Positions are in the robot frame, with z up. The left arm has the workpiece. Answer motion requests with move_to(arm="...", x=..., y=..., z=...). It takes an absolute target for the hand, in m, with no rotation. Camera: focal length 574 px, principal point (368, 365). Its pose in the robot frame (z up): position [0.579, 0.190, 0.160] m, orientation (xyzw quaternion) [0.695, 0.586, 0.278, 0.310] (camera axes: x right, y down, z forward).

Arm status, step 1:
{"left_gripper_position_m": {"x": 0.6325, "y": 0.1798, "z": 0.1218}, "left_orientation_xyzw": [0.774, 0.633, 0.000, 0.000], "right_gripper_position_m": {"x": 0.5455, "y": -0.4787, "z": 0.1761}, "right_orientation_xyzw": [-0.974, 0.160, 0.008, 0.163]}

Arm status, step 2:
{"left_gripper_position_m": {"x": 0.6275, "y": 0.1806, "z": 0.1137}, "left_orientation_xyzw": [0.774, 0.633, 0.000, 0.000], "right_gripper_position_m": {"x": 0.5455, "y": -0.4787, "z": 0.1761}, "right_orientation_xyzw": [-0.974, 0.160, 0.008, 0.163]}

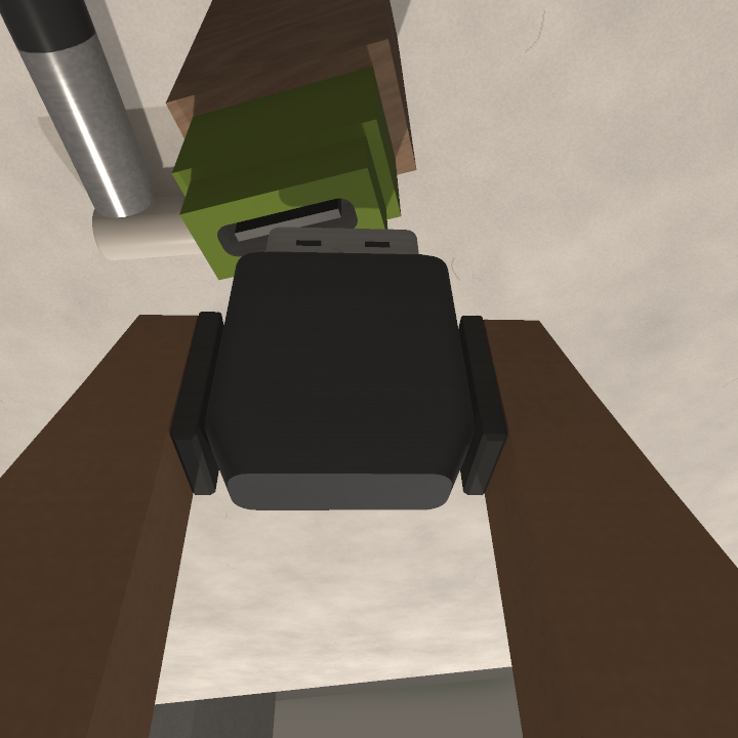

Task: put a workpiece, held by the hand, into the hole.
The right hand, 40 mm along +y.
move_to(arm="right", x=0.5455, y=-0.4387, z=0.1761)

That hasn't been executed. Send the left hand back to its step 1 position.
move_to(arm="left", x=0.6325, y=0.1798, z=0.1218)

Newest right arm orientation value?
[-0.974, 0.160, 0.008, 0.163]

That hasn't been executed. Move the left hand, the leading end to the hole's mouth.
move_to(arm="left", x=0.6282, y=0.1721, z=0.1076)
